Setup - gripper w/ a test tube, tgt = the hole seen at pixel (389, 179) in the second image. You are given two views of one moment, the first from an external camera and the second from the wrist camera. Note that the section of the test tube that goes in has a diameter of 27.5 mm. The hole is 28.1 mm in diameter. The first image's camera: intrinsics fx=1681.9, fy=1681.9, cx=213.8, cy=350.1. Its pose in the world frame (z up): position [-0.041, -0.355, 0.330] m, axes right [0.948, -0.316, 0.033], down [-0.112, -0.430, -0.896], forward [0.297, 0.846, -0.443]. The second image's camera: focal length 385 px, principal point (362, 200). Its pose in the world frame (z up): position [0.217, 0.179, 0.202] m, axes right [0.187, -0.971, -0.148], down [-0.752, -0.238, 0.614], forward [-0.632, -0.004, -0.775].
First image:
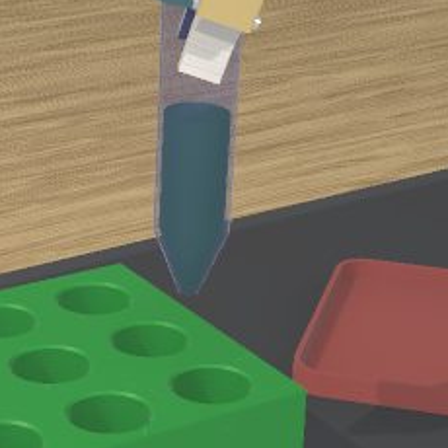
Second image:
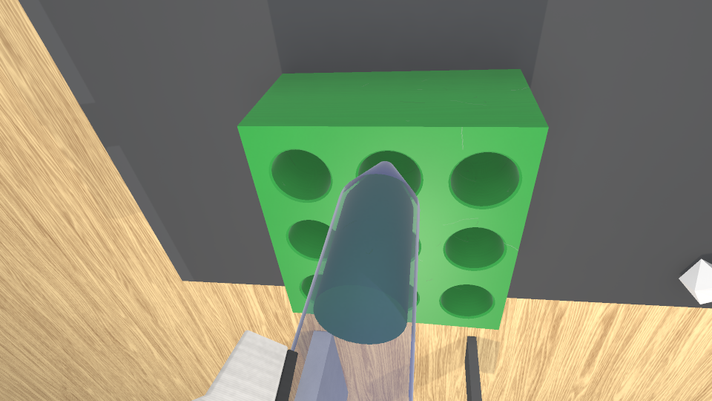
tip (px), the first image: (188, 292)
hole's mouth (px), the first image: (150, 338)
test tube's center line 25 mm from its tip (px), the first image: (191, 228)
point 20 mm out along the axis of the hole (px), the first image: (150, 288)
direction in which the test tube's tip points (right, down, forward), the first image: [-0.05, 0.90, 0.44]
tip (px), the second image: (385, 168)
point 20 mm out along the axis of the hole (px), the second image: (384, 207)
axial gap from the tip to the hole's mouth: 1.5 cm
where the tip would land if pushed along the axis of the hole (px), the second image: (389, 148)
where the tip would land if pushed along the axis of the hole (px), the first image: (187, 330)
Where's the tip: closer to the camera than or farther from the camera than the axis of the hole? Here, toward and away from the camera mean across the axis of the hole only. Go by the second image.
closer
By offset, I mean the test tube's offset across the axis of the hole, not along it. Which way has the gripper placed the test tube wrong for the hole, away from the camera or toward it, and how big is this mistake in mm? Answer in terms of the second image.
Toward the camera, 15 mm.
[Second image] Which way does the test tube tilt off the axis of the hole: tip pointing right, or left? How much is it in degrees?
0.4° left
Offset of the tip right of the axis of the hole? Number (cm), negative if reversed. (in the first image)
1.3
